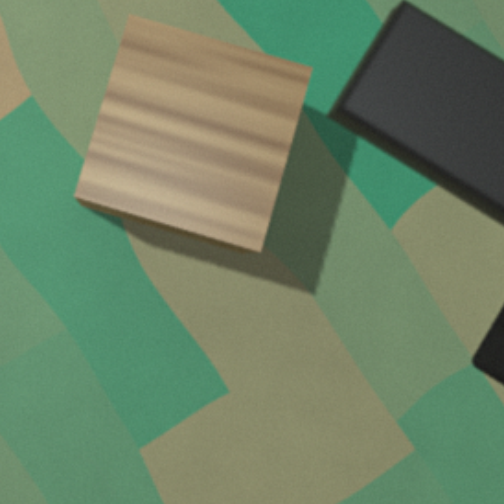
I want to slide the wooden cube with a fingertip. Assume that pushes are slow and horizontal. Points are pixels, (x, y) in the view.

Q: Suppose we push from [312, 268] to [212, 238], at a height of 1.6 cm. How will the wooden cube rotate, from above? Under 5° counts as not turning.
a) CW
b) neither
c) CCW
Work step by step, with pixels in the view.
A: In the view, it goes mostly left.
The center of mass is at [188, 141].
The push's line passes below the center of mass.
Pushing left, below the center of mass, turns it clockwise.
Answer: a
